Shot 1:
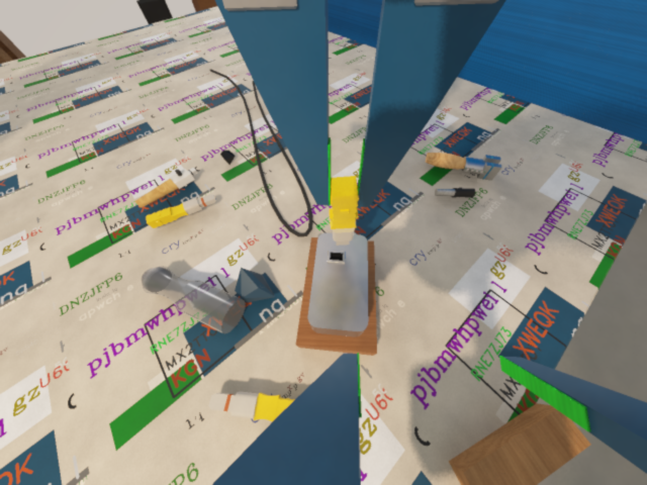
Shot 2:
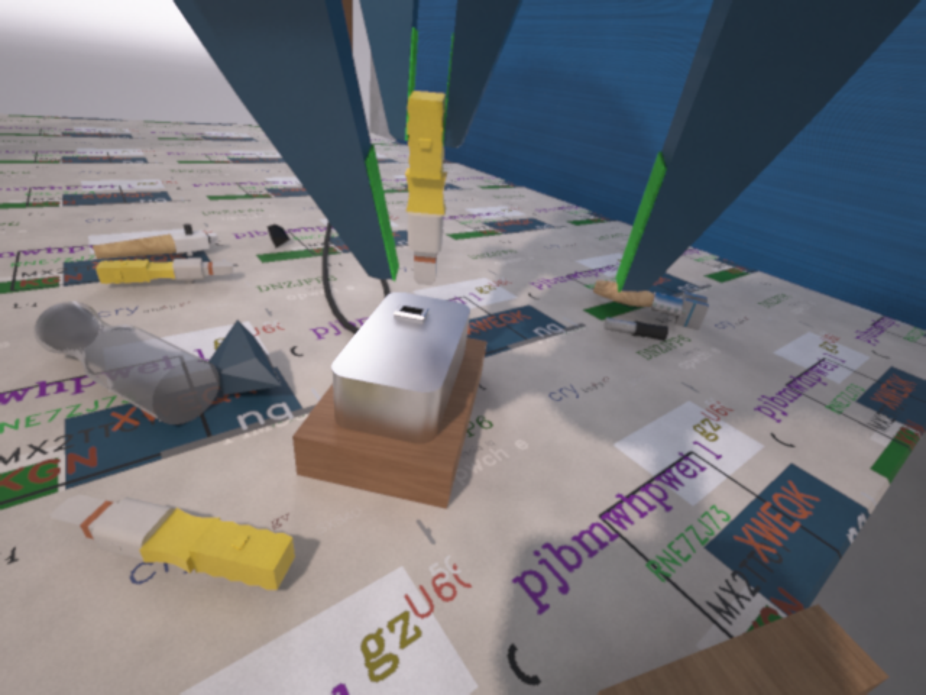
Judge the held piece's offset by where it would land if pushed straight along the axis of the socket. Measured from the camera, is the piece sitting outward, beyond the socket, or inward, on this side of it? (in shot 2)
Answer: Outward
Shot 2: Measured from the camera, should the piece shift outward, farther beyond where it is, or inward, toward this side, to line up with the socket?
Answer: Inward
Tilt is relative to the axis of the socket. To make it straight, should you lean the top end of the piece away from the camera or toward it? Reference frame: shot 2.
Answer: away
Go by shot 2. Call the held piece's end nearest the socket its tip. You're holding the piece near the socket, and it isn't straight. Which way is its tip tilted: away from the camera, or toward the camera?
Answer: away
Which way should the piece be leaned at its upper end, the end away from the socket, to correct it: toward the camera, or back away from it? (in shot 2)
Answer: Back away from it
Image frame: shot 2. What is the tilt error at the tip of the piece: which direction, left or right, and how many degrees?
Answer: Right, 3°
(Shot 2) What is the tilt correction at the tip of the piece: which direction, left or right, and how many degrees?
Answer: Left, 3°
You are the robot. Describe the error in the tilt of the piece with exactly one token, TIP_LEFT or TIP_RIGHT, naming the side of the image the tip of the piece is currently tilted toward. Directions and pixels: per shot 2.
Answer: TIP_RIGHT
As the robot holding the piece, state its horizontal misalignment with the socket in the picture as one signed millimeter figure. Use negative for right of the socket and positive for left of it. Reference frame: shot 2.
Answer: -4.9 mm
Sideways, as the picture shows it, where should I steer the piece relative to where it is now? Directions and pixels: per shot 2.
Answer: Further left
